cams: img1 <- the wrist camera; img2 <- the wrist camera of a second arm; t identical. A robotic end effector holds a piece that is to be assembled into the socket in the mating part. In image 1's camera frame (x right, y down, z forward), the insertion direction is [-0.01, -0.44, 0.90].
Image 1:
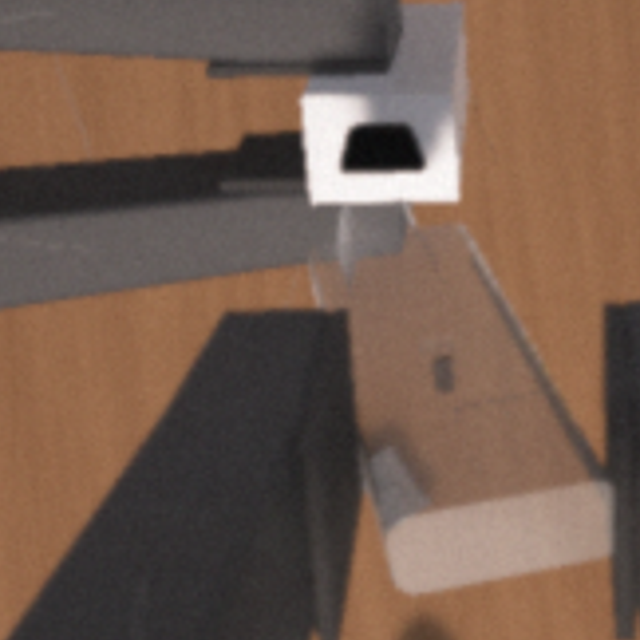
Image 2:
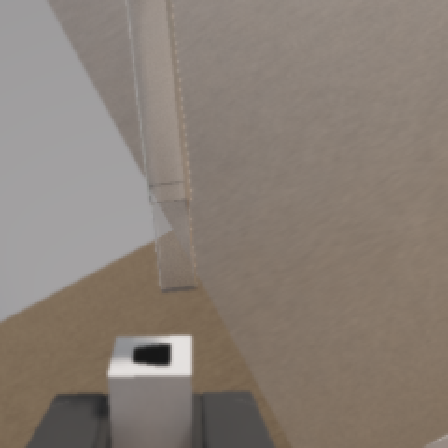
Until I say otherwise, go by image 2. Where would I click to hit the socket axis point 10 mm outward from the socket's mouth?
[150, 302]
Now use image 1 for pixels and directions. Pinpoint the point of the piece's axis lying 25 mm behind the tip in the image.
[402, 289]
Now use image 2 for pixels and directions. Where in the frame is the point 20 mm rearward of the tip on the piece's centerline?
[166, 172]
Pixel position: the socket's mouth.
[151, 354]
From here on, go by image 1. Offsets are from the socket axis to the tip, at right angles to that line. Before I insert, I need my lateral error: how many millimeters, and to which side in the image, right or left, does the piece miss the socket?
1.2 mm, right
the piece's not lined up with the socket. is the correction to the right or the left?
to the left
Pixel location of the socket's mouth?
[381, 149]
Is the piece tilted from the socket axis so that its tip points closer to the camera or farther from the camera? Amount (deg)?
8° farther
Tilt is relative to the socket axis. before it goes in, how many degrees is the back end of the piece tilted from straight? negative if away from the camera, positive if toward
+8°
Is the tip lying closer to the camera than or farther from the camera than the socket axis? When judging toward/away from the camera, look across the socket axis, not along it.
farther
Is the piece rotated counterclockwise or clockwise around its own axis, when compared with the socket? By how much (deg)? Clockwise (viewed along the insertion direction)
4° counterclockwise
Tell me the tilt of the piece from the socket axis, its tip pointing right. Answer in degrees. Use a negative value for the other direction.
-10
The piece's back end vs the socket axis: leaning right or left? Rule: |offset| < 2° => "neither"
right
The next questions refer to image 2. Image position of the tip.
[178, 289]
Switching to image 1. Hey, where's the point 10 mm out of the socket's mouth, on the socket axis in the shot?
[374, 177]
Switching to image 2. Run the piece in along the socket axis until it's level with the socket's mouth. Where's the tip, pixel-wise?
[179, 354]
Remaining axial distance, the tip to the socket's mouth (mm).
12.4 mm
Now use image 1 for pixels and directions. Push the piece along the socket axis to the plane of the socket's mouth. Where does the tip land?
[383, 185]
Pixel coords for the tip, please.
[375, 223]
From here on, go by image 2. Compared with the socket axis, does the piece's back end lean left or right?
left
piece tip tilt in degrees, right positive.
5
